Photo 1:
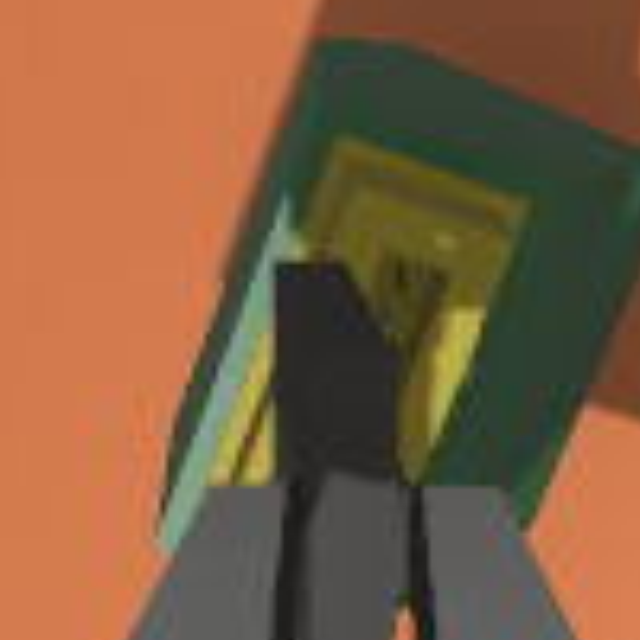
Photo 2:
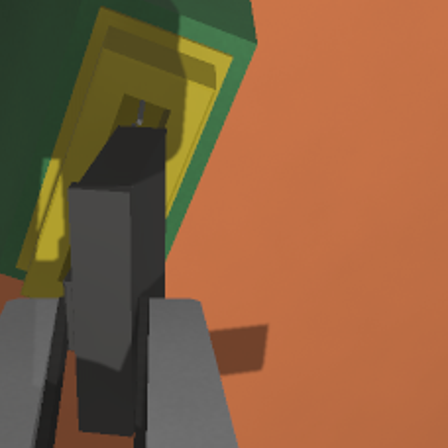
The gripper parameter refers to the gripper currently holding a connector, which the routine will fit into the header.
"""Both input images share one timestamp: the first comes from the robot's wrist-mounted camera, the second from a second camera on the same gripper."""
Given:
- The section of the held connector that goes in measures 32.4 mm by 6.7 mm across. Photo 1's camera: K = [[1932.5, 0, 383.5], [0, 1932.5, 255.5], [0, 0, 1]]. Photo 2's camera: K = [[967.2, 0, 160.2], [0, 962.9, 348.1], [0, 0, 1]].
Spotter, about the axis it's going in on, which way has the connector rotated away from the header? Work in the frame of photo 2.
Counterclockwise
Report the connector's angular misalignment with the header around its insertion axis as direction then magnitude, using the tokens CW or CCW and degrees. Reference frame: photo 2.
CCW 20
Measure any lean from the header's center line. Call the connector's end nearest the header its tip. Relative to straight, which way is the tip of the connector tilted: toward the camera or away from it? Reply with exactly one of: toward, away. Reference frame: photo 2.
away
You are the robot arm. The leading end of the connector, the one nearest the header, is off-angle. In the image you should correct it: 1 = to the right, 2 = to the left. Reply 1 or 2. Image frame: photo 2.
2
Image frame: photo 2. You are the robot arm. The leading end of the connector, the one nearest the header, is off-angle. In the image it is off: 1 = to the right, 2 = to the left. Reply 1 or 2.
1
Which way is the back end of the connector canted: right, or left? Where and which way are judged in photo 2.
It's canted left.
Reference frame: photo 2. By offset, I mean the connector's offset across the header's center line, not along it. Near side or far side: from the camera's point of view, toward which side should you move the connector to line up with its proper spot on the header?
Near side
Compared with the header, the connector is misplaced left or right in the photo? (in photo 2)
Right
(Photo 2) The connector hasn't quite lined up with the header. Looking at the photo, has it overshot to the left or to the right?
It has overshot to the right.
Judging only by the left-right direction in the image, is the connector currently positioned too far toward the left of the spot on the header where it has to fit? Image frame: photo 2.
No
